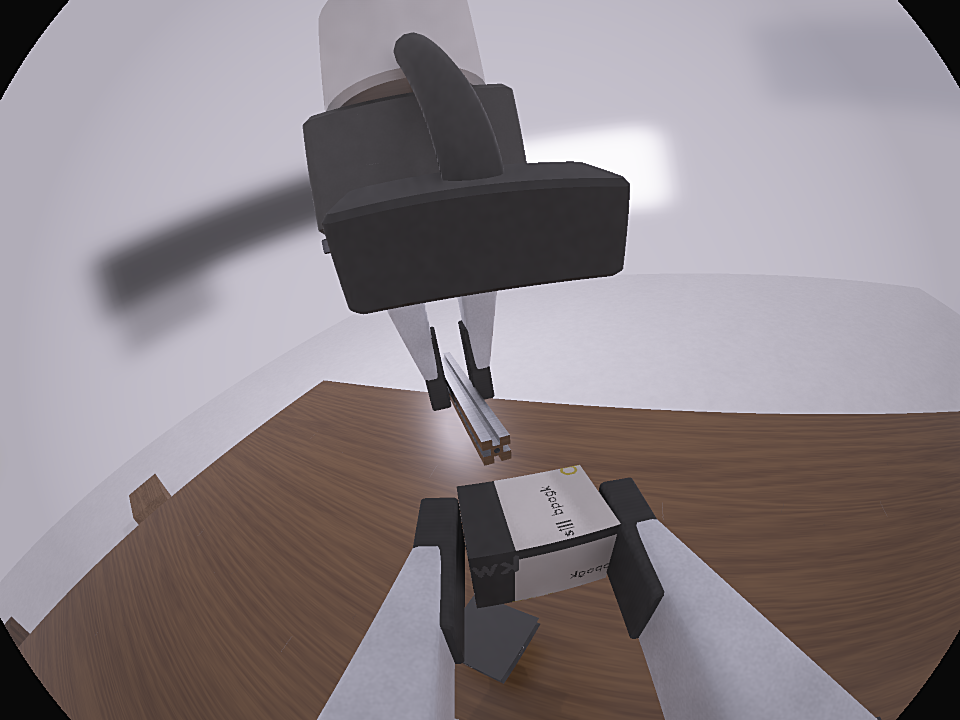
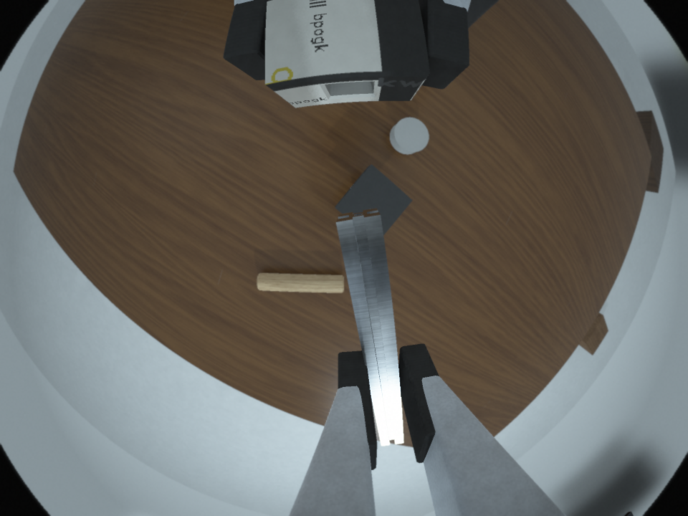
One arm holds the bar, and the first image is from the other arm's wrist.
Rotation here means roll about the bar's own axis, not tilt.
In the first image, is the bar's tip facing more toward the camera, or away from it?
Toward
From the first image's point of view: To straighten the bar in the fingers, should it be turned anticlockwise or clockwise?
Anticlockwise
